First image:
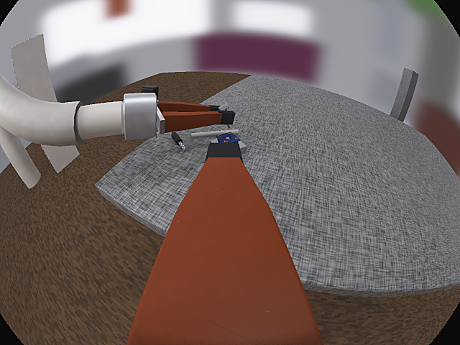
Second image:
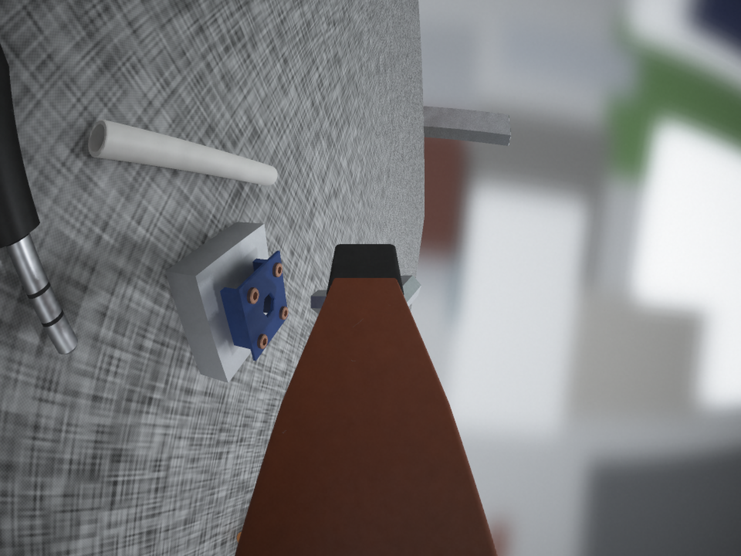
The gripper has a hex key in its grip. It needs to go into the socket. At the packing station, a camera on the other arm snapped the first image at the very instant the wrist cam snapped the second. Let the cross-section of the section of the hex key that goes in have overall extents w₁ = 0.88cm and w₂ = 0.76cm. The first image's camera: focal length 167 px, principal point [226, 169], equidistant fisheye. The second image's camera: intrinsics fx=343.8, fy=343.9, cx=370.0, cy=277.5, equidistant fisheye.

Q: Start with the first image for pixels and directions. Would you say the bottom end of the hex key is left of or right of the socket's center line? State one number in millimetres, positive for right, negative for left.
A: 3
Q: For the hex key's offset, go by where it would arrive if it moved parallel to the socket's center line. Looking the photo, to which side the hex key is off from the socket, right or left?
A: Right
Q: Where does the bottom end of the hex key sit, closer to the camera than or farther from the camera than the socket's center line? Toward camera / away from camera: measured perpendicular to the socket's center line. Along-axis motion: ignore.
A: farther
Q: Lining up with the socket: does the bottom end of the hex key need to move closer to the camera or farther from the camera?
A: closer
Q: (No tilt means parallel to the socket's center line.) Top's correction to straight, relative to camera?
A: 8° toward the camera.
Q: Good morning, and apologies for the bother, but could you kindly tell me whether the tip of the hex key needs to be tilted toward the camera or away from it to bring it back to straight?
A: Away
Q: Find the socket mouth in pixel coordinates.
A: [228, 137]
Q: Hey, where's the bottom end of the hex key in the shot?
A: [230, 126]
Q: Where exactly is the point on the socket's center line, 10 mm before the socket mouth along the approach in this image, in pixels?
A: [228, 132]
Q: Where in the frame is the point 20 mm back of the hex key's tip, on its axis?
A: [225, 116]
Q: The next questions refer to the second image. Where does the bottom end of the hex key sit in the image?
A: [316, 301]
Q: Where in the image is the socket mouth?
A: [269, 305]
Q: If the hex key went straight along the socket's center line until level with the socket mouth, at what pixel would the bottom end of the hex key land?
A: [273, 295]
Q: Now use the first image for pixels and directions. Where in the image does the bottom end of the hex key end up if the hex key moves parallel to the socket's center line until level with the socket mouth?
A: [230, 136]
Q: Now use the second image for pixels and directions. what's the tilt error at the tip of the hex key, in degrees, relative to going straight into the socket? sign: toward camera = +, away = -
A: -26°
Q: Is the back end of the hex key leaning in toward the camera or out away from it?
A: toward
